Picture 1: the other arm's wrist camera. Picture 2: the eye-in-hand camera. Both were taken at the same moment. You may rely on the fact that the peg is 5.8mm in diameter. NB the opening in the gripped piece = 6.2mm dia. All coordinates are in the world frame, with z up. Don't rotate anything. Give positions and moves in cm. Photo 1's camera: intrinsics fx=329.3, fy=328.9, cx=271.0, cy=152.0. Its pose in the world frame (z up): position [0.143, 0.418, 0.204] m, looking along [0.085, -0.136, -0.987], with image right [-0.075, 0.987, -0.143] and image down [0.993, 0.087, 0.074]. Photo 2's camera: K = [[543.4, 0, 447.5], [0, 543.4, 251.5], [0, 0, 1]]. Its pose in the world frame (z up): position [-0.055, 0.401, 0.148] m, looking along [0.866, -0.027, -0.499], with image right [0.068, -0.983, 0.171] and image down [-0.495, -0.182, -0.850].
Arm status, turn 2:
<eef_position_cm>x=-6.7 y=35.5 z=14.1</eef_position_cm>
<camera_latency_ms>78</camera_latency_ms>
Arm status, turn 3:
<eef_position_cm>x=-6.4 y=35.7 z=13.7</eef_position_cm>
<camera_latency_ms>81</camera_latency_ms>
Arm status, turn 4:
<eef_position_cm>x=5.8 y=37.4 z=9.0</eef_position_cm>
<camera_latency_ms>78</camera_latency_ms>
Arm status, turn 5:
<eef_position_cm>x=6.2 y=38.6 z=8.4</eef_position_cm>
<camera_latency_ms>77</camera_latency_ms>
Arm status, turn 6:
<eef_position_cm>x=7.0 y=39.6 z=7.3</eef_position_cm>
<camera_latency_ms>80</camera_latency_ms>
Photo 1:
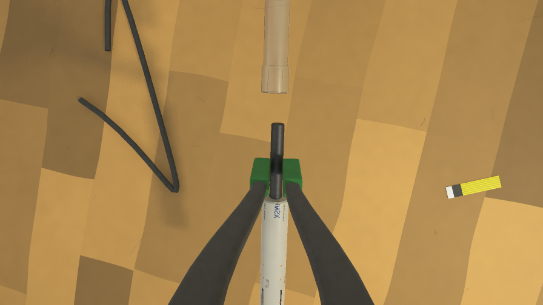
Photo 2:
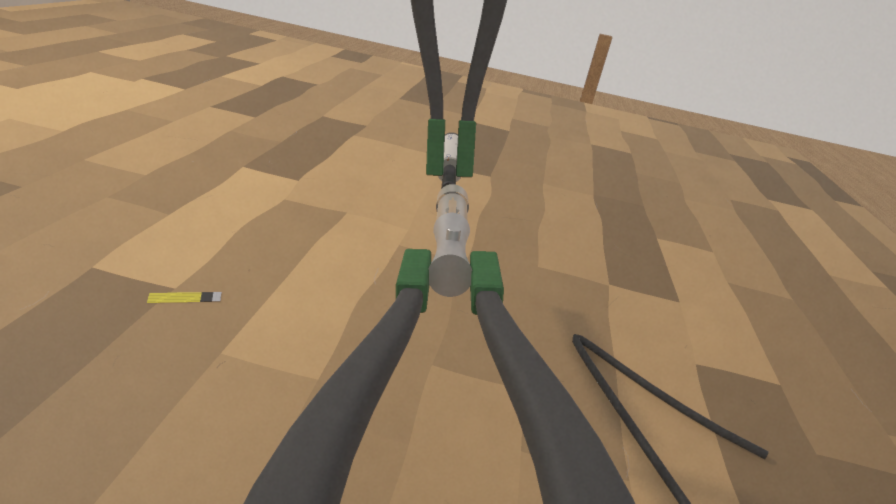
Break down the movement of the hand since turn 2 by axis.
x=13.7 y=4.1 z=-6.8

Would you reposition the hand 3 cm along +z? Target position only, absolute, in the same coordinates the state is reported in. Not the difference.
x=7.0 y=39.6 z=10.3

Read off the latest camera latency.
80 ms
